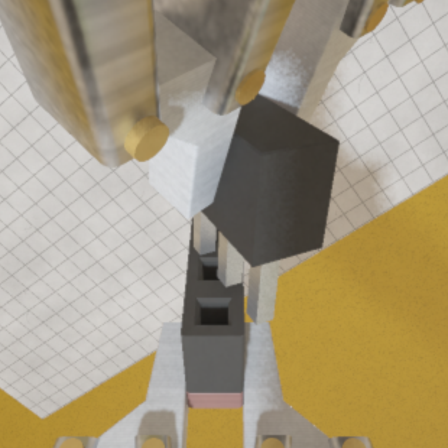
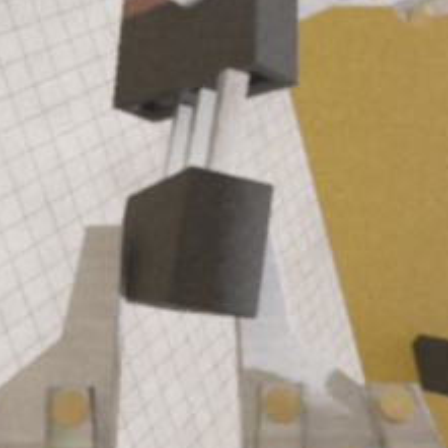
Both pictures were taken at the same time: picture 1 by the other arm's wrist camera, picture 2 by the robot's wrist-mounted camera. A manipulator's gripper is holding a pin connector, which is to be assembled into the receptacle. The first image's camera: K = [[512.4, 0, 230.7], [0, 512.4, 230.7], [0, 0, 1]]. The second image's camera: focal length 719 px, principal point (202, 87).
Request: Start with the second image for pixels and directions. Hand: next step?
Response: Tilt the pin connector's back end 6.5 degrees to the right and 3.0 degrees nearer to the camera, pivoting on its leading end. Turn it 27.4 degrees clockwise, as seen from its back end. Shift the pin connector 1.4 mm to the left and 5.5 mm further from the camera. Then slide it straight in.

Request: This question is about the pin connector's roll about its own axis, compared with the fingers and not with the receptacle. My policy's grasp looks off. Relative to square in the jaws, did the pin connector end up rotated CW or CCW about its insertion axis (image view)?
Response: CW

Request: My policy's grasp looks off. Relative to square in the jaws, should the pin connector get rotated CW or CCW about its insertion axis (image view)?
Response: CCW

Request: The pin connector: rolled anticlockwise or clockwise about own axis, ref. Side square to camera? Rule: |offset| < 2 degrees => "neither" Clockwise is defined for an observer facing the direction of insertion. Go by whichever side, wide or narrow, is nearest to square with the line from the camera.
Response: clockwise
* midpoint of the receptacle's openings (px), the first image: (215, 268)
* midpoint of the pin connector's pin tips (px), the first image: (229, 279)
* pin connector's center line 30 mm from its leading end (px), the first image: (236, 138)
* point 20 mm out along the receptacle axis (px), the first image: (212, 189)
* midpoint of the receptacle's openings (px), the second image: (199, 96)
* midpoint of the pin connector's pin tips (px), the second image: (207, 93)
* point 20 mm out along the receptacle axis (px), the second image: (193, 206)
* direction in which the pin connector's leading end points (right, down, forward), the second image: [0.16, -0.93, 0.32]
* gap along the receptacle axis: 1.5 mm
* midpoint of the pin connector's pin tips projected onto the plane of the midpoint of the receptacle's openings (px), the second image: (208, 85)
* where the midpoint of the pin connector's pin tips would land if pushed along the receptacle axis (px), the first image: (229, 284)
